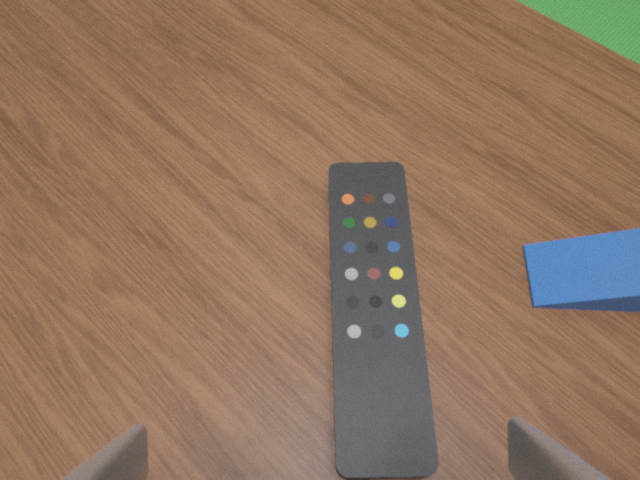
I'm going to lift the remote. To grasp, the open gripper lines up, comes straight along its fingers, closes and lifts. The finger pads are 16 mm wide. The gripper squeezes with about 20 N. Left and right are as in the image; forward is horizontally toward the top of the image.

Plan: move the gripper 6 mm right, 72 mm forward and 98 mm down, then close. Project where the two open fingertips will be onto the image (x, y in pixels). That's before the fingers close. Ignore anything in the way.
[242, 322] and [435, 318]

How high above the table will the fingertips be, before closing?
14 mm

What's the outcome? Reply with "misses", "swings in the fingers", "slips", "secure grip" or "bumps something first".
secure grip

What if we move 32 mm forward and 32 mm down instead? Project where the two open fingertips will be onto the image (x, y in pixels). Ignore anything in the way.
[189, 367] and [464, 362]

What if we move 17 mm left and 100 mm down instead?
[181, 474] and [402, 470]
